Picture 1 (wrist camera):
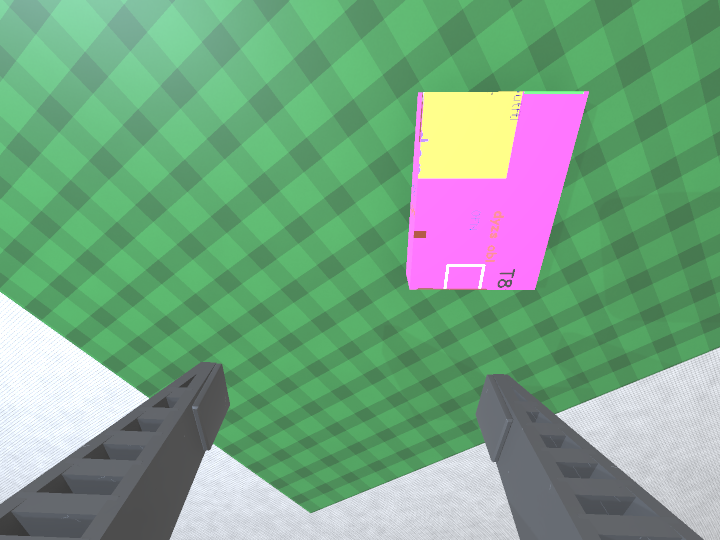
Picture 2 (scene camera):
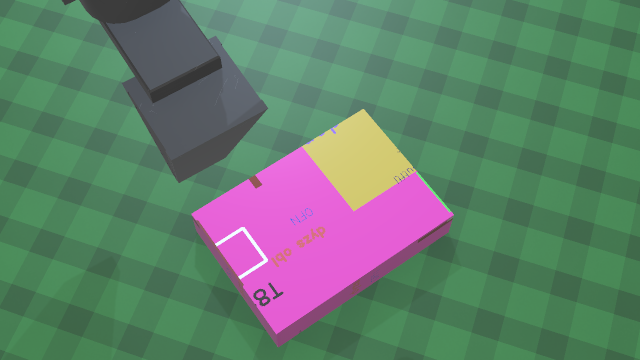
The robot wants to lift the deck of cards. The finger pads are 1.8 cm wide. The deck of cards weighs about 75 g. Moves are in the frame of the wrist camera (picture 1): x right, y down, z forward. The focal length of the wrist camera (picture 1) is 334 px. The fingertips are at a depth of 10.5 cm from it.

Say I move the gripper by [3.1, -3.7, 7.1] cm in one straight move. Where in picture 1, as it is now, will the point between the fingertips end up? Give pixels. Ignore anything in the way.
[415, 271]

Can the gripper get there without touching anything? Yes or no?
No

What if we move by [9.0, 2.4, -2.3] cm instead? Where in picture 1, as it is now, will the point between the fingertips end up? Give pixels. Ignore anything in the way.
[716, 519]

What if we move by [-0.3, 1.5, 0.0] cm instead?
[344, 436]
